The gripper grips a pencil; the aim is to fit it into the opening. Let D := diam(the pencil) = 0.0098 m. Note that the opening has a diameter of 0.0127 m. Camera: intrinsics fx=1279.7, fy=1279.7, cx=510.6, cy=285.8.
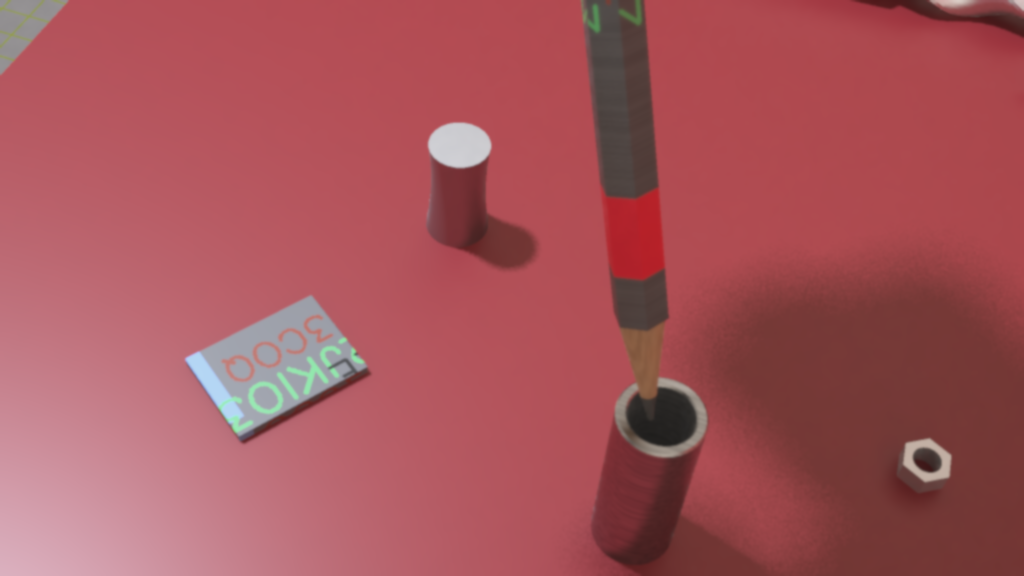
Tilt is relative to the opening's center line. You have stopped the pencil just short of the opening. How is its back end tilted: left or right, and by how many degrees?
Left, 15°

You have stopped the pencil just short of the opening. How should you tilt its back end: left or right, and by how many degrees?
Right, 15°

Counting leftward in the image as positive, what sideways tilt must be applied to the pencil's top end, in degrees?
-15°

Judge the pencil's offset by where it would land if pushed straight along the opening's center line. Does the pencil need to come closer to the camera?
No.

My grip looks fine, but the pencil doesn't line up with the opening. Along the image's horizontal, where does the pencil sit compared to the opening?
To the left of it.

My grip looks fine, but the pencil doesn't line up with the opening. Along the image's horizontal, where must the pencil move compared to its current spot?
To the right of it.

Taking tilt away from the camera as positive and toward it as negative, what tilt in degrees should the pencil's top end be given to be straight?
-15°

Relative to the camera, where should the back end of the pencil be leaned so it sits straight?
Toward the camera
